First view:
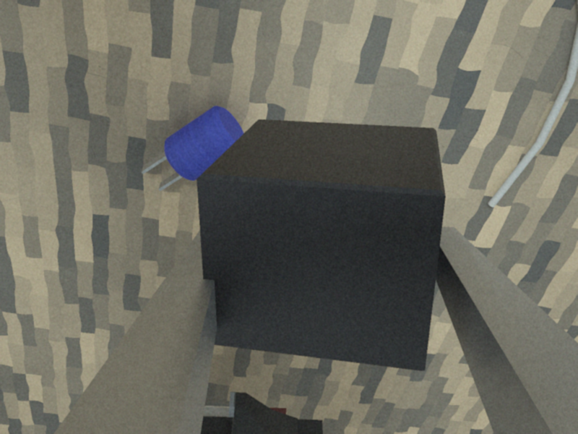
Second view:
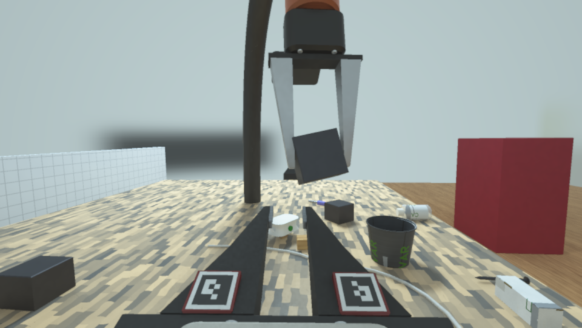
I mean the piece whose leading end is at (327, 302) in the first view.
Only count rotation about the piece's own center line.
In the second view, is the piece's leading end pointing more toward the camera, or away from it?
Toward
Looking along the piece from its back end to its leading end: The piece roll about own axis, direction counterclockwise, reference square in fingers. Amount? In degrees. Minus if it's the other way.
-12
